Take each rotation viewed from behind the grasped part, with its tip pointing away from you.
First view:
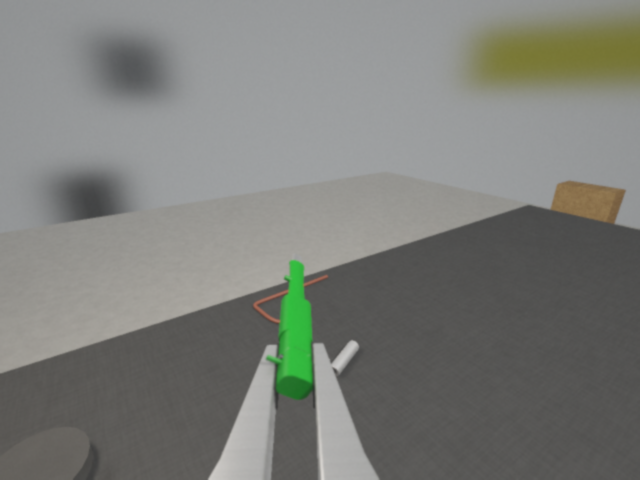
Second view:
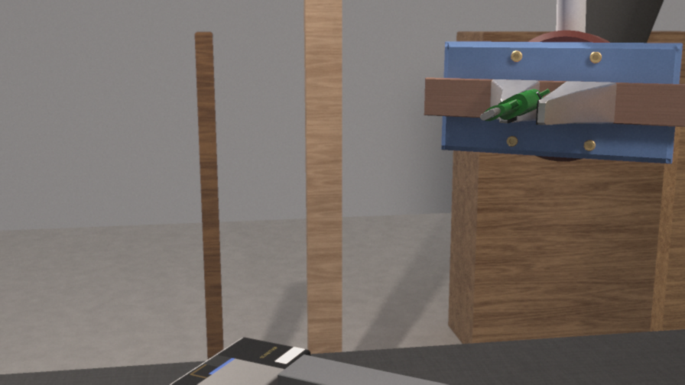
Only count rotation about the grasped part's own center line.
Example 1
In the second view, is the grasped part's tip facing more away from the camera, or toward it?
Toward

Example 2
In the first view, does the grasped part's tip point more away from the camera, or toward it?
Away

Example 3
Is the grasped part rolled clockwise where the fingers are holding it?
Yes
